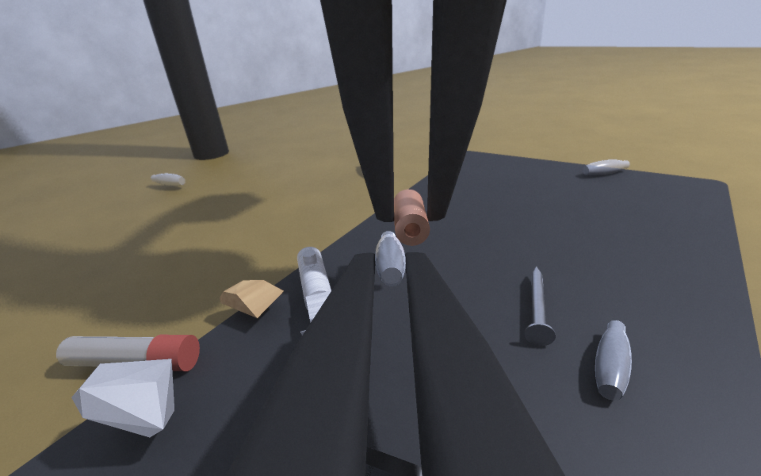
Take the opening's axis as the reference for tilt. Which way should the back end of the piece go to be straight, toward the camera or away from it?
Away from the camera, by 3.5°.
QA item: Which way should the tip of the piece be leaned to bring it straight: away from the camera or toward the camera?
The tip should be leaned 3.5° toward the camera.
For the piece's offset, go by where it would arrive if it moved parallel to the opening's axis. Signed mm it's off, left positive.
11.0 mm
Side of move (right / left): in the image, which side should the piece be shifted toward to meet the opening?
Right
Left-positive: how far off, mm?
11.0 mm
